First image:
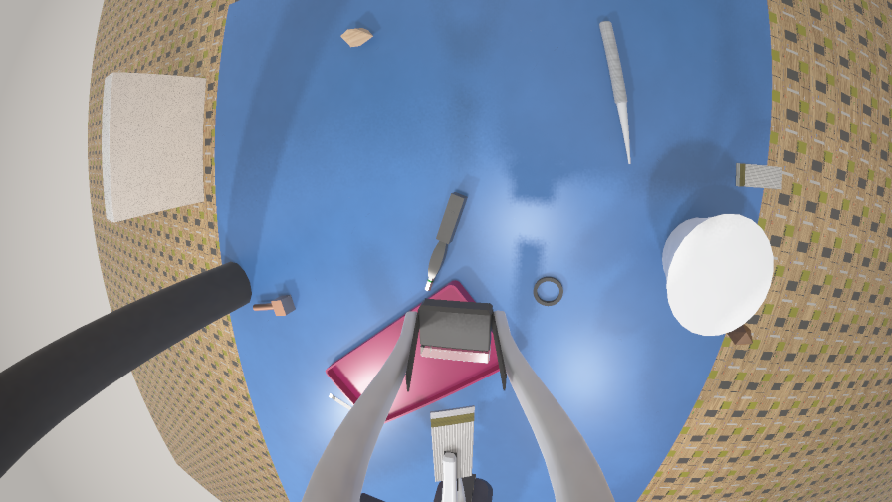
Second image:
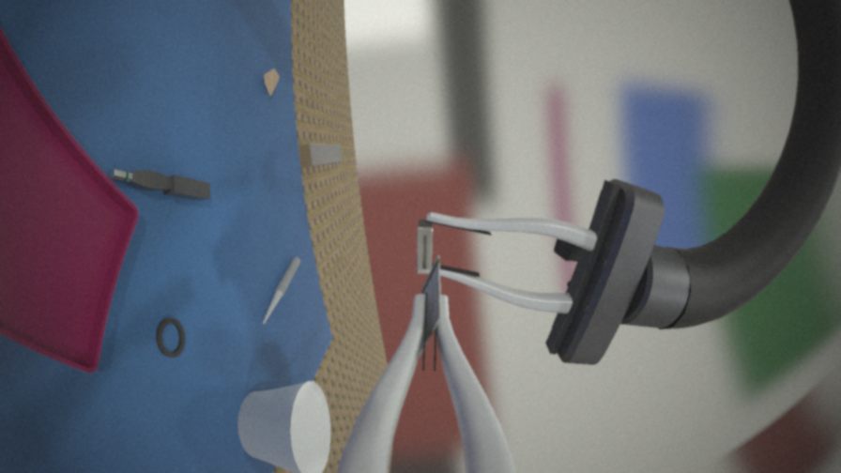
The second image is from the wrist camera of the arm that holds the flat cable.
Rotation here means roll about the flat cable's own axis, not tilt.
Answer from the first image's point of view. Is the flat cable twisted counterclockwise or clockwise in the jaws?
Counterclockwise
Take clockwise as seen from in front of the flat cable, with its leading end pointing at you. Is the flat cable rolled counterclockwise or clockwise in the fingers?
Counterclockwise
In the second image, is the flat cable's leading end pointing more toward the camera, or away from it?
Away
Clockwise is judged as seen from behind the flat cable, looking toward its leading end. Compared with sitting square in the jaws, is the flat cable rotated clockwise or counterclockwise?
Clockwise
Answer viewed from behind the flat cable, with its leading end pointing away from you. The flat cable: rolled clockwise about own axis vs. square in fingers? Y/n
Yes
